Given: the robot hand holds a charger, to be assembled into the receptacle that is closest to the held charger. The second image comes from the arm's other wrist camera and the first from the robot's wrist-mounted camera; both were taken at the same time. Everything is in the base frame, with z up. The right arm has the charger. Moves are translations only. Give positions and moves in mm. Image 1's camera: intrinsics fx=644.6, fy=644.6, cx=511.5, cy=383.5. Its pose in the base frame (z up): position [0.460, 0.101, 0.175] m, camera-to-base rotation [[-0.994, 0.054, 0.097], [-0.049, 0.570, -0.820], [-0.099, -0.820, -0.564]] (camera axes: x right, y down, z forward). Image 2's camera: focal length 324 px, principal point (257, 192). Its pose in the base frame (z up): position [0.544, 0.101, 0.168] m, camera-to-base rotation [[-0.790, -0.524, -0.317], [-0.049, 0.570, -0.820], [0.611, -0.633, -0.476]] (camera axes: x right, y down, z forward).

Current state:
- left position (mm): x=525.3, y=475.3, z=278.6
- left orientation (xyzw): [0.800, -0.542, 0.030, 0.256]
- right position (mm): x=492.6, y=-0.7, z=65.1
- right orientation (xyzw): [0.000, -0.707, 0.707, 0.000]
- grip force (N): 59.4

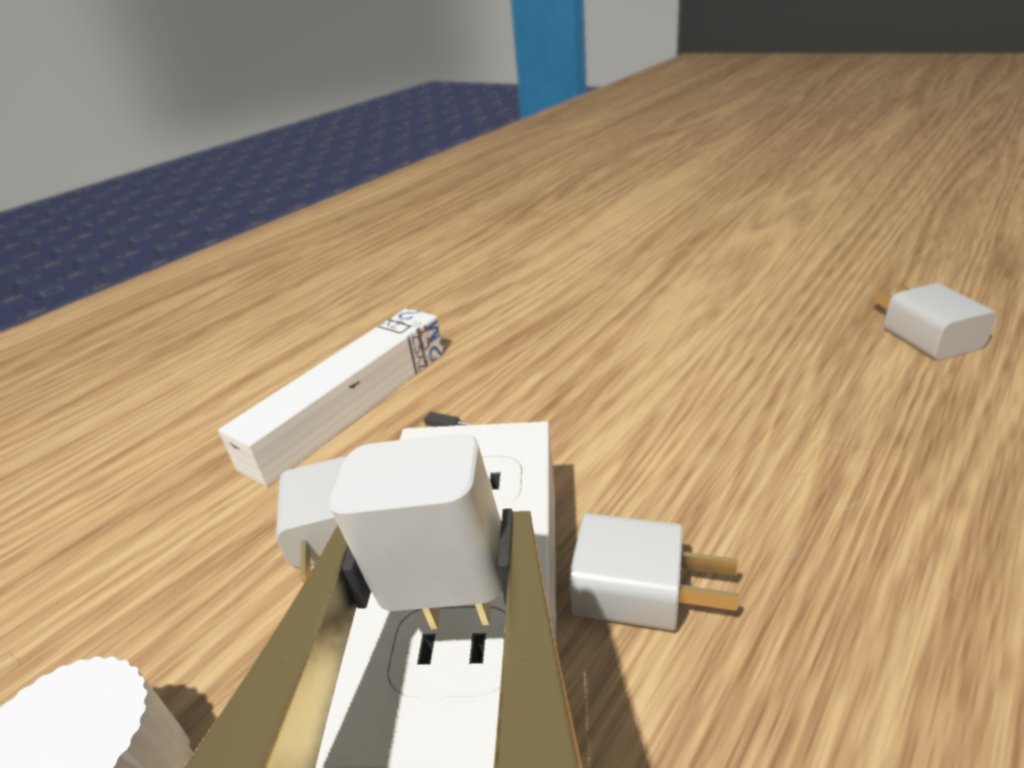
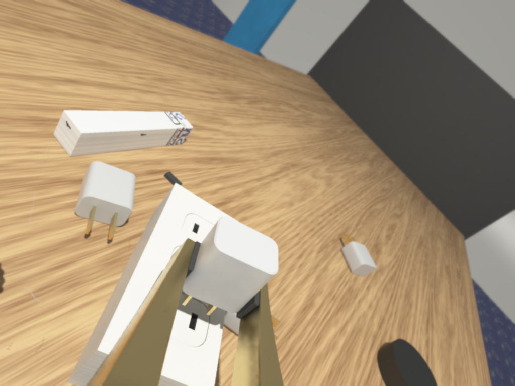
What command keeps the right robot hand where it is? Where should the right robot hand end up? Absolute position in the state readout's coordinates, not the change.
x=492.6, y=-0.7, z=65.1
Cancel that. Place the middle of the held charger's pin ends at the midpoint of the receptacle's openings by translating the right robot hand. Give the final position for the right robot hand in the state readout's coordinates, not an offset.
x=495.6, y=3.3, z=58.2
